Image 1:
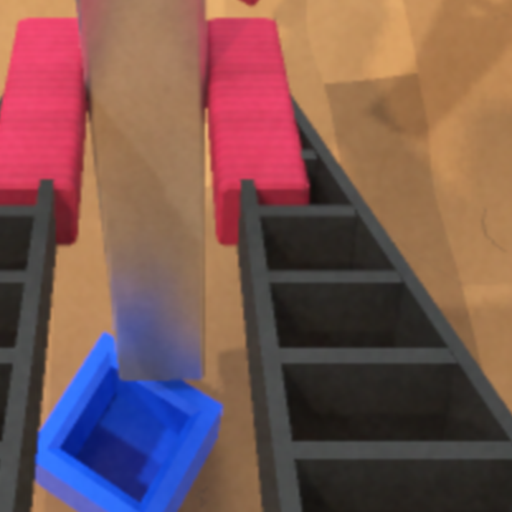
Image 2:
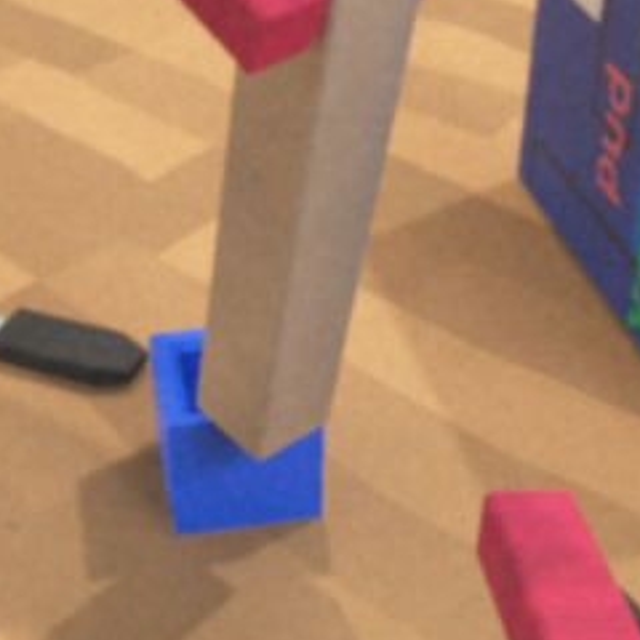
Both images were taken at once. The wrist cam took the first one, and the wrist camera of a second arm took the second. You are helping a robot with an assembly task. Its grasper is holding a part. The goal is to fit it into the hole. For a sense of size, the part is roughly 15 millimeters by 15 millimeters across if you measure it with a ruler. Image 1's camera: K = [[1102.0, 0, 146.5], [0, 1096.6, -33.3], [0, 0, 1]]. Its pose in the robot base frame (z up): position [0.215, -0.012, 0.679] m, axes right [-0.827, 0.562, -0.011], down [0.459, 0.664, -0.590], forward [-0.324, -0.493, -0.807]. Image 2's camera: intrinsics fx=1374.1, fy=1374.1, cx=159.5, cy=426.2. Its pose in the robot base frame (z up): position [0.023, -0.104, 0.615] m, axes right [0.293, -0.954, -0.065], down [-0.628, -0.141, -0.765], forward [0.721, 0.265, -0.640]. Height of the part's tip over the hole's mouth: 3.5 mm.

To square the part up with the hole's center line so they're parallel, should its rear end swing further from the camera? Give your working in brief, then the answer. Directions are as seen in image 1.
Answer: If it were straight, the part would be seen about 17° from end-on
It's seen about 27° from end-on
Its rear end leans 27 - 17 = 10° further from the camera, so its tip points nearer to the camera
=> No
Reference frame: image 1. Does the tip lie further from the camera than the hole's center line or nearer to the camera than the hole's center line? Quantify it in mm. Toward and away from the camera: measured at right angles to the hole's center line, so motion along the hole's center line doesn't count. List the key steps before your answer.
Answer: Image 1: tip at (161,339), hole at (124,429)
Image 2: tip at (262,411), hole at (233,369)
Let g be the gap along the axis, d the offset away from image 1's camera, and s the offset to the right in image 1
s ≈ 7.2 mm
In image 1 it looks 13.9 mm out along the axis: 0.23 g + 0.97 d - 0.07 s = 13.9
In image 2 it looks -6.5 mm out along the axis: 0.79 g - 0.45 d - 0.41 s = -6.5
Solving: g = 3.5 mm, d = 14.0 mm
=> Further, 14.0 mm
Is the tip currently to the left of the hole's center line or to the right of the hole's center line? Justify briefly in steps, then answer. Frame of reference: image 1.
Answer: Tip at (161,339), hole at (124,429)
Gap along the axis ≈ 3.5 mm
Pushed straight in, it lands at (161,345)
Its miss has a component of 40.7 px to the right
Scale that way ≈ 5.68 px/mm
Offset = 40.7 / 5.68 = 7.2 mm
=> Right
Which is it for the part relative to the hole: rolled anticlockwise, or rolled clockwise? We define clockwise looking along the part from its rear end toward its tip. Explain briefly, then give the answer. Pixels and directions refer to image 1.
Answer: Across its tip, its midline runs from (119,340) to (203,339)
Matched to the hole, that would run from (126,319) to (198,360)
So it's rolled about 32° anticlockwise
=> Anticlockwise
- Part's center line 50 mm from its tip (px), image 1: (152,175)
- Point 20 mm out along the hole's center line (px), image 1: (121,398)
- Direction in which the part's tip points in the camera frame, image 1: [0.04, 0.72, 0.69]
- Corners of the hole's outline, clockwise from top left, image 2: (176,346), (273,334), (292,394), (189,407)
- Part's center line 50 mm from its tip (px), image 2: (308,136)
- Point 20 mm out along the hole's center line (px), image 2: (228,266)
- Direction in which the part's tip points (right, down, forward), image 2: [-0.06, 0.68, 0.73]
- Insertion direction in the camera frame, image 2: [0.07, 0.77, 0.64]
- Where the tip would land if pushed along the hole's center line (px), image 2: (262,428)
